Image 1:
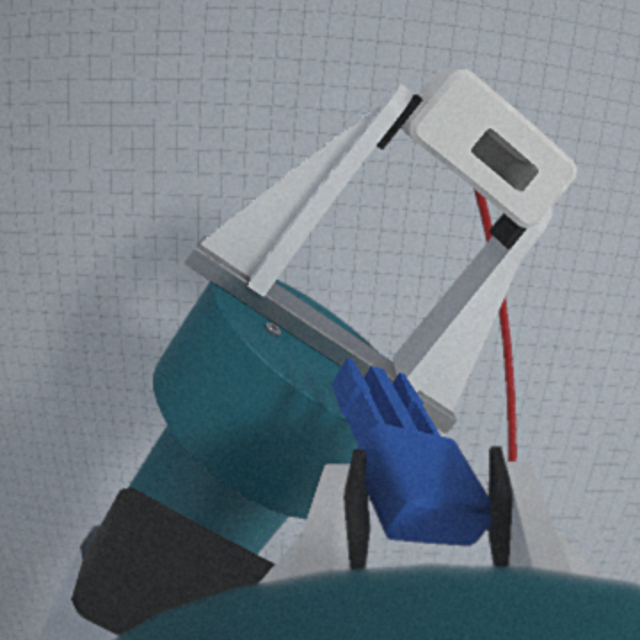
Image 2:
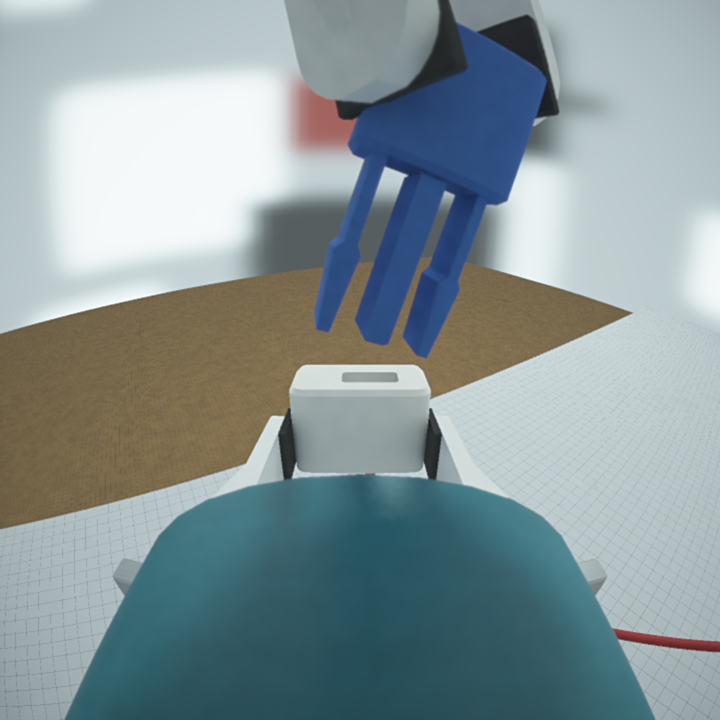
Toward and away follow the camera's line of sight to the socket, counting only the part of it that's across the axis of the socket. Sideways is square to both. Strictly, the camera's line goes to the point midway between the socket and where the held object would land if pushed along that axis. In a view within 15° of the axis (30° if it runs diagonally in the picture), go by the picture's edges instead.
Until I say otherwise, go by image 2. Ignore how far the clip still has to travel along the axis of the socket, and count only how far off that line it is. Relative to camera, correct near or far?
Far

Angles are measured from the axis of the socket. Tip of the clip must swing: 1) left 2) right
2

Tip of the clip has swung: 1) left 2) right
1
